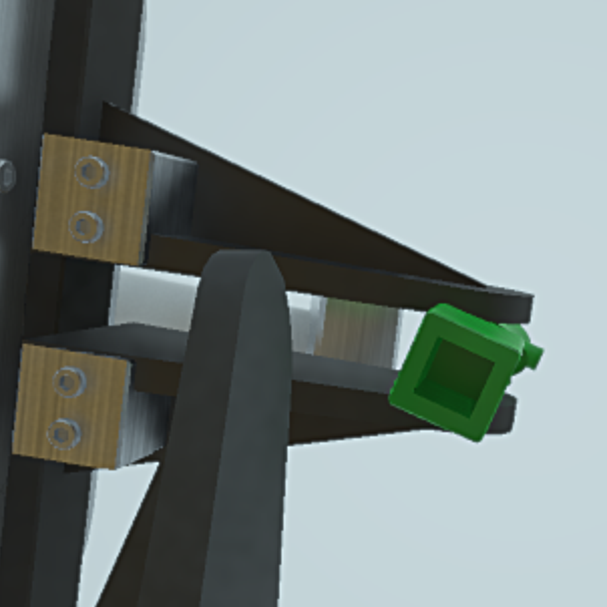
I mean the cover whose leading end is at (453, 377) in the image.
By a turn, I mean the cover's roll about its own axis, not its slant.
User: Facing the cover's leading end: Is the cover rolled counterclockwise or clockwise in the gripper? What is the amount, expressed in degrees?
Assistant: 16° clockwise
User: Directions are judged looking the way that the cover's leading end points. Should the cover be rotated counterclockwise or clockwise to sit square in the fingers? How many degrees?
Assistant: 16° clockwise
